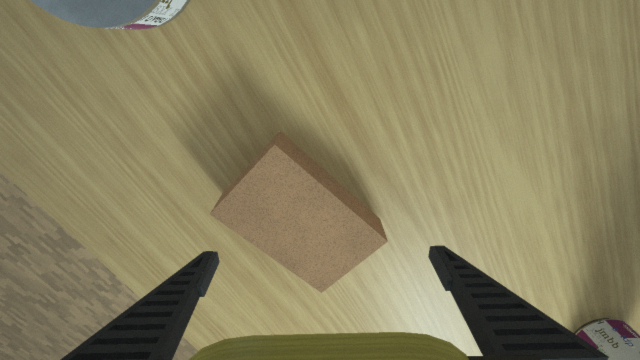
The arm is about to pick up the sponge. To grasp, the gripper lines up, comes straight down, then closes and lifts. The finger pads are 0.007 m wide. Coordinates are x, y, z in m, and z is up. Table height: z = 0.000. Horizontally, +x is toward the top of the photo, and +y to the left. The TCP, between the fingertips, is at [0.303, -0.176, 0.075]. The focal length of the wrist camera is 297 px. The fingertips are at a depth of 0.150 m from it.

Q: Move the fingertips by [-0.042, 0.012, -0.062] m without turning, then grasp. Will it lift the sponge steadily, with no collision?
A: No
